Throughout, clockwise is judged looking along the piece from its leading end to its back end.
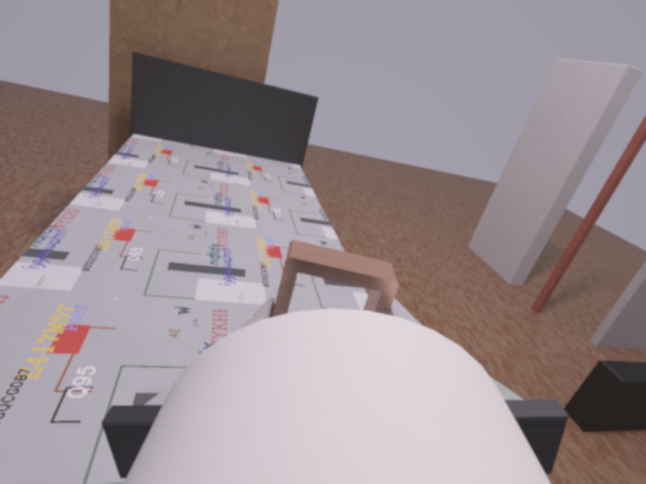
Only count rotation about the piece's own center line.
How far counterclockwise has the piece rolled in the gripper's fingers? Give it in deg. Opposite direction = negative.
16
